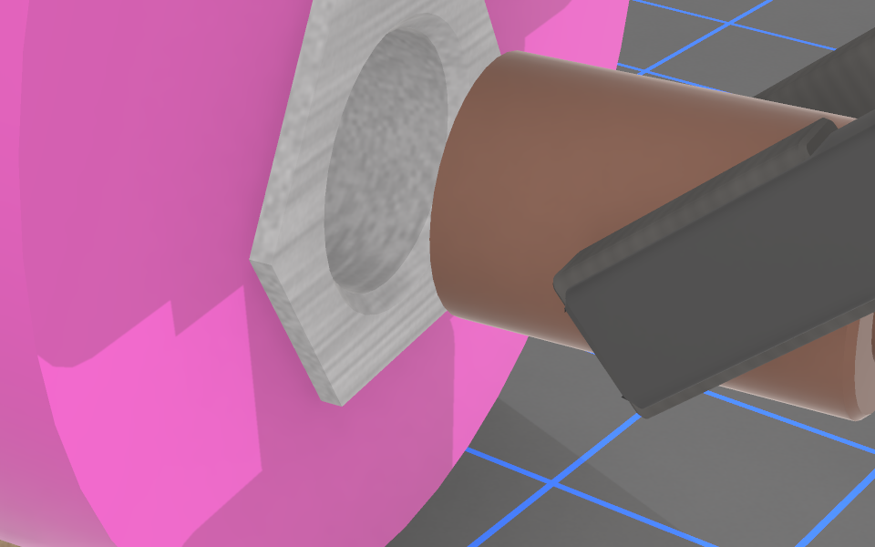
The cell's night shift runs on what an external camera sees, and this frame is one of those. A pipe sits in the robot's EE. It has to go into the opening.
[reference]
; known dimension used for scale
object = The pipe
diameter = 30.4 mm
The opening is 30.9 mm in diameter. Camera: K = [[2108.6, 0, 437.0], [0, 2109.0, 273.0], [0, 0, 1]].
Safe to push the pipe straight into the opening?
Yes. It's lined up and straight, so push it straight in.
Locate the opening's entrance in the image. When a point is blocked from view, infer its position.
(401,165)
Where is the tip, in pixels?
(493,185)
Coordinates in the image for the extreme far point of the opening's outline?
(455,177)
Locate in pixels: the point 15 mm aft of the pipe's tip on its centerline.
(617,214)
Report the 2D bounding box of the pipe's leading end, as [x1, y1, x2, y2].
[430, 50, 550, 318]
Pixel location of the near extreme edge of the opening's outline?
(340,151)
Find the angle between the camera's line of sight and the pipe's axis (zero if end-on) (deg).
67 deg
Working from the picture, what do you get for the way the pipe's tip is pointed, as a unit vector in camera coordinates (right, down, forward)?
[-0.89, -0.22, 0.41]
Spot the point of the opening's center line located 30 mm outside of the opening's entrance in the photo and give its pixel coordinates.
(647,221)
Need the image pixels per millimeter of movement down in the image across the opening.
8.8
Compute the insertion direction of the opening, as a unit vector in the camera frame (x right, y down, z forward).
[-0.89, -0.22, 0.40]
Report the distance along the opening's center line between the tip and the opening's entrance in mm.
12 mm
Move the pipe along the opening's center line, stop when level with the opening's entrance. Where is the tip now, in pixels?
(401,164)
